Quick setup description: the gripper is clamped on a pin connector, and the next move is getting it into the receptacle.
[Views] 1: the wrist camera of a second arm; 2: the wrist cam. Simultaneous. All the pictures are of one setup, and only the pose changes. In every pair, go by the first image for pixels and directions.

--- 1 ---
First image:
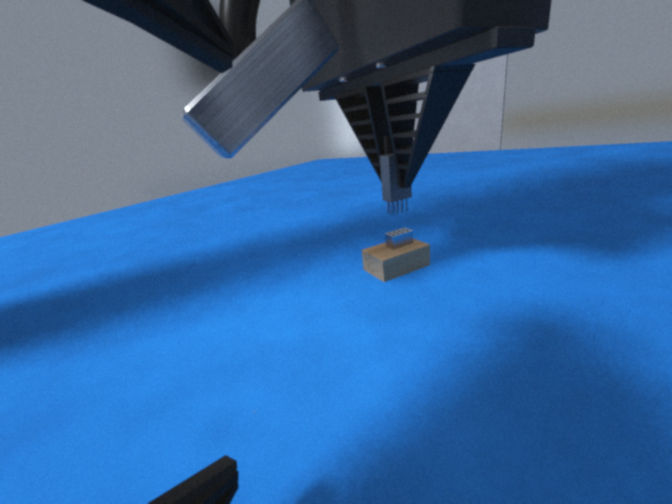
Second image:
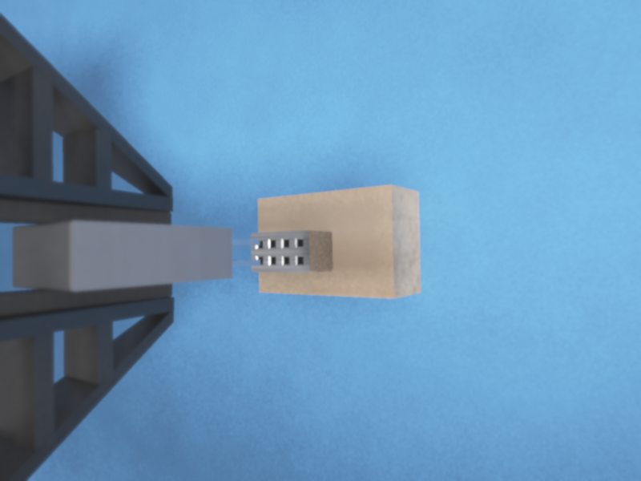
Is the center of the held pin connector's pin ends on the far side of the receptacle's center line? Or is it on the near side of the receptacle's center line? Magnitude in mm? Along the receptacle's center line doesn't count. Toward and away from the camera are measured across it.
0.0 mm

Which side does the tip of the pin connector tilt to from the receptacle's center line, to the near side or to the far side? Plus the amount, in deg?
0°

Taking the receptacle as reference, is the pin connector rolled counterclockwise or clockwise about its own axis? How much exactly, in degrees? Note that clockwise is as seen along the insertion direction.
0°

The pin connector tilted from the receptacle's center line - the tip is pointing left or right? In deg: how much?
0°

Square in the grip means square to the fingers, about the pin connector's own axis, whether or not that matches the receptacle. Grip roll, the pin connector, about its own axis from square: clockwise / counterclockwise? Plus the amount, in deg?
0°

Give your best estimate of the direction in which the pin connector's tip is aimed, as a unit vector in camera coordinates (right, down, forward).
[0.12, 0.92, 0.37]

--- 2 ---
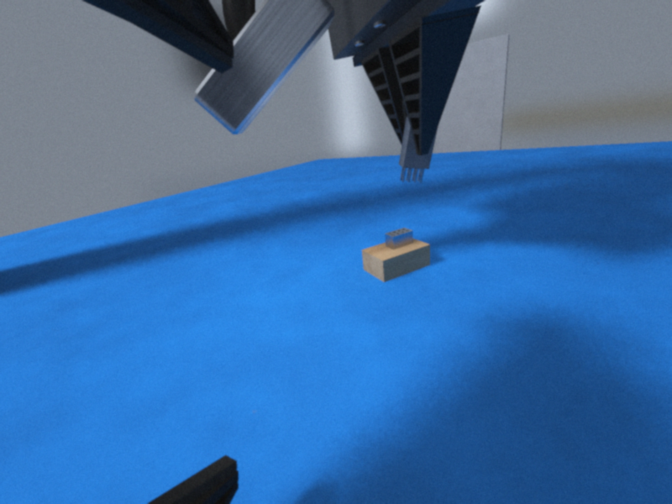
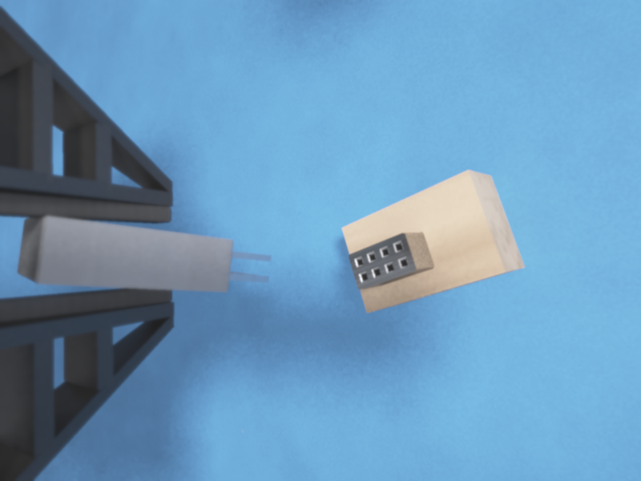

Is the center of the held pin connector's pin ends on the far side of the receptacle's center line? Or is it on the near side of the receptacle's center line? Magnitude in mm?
Far side, 2.1 mm

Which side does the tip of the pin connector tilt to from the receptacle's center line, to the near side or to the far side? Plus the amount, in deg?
Far side, 4°

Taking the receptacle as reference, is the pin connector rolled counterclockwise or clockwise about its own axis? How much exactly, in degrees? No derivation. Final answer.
Clockwise, 21°

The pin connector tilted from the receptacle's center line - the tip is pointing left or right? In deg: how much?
Left, 12°

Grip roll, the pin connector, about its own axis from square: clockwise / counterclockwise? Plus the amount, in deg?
Clockwise, 3°

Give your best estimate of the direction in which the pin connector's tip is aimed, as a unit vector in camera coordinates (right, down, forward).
[-0.07, 0.88, 0.47]

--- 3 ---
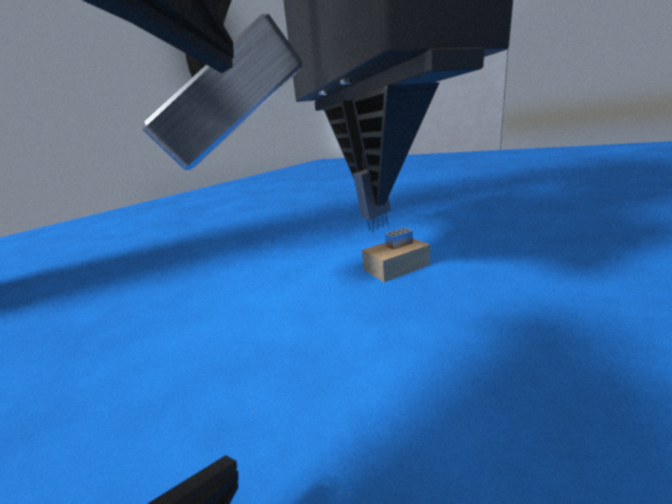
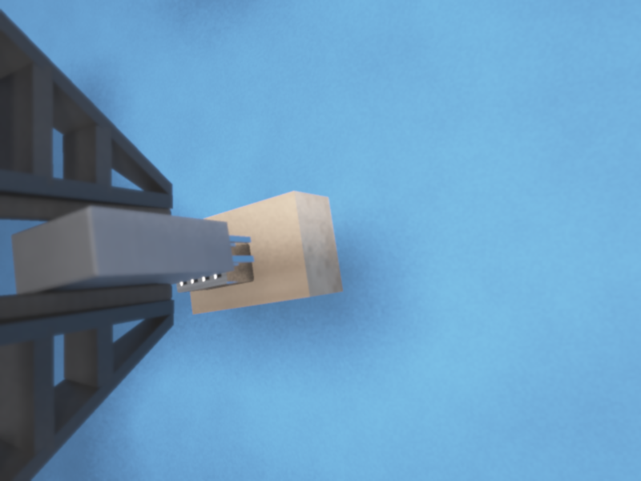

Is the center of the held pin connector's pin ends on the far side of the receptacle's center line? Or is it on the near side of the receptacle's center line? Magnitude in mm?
Near side, 9.0 mm

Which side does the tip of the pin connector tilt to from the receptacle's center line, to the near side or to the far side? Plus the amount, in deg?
Far side, 4°

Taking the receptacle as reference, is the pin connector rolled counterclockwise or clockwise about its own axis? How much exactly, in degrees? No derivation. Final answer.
Counterclockwise, 1°

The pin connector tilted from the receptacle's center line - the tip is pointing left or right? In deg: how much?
Right, 5°

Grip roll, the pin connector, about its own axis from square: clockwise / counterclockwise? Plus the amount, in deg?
Counterclockwise, 11°

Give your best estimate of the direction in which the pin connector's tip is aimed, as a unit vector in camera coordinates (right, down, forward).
[0.22, 0.88, 0.41]

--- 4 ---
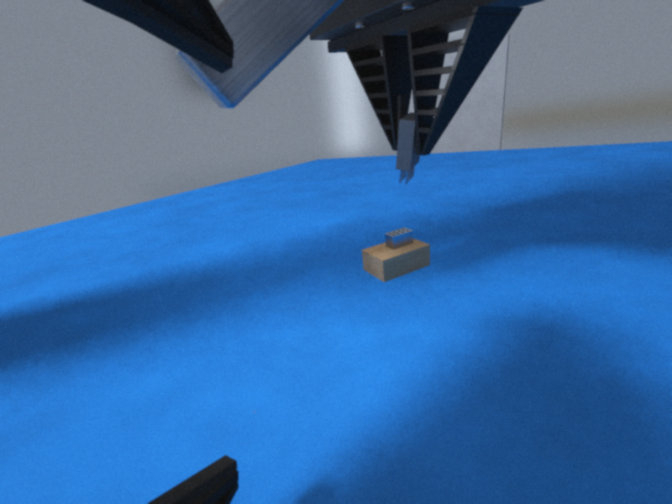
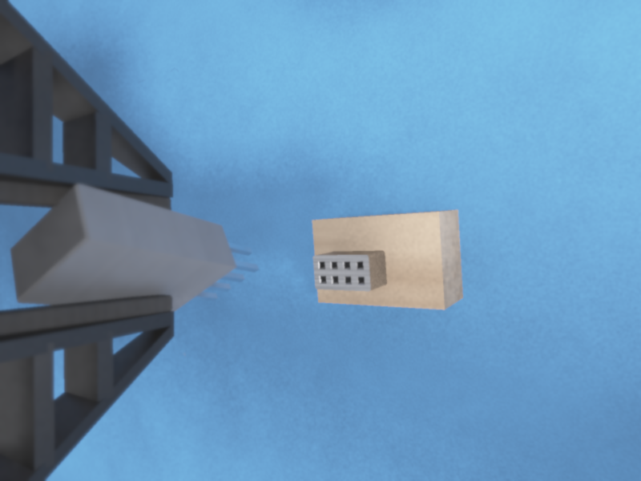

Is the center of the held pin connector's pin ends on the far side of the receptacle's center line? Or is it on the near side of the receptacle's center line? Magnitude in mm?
Near side, 1.0 mm

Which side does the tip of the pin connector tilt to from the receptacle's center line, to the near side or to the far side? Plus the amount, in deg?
Far side, 14°

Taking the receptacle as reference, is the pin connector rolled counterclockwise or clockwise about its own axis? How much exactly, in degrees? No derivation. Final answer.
Counterclockwise, 31°

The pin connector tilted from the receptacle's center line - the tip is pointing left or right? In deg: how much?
Left, 7°

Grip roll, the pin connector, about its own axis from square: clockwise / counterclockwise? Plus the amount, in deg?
Counterclockwise, 31°

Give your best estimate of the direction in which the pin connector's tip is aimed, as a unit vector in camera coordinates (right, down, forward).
[0.05, 0.80, 0.60]
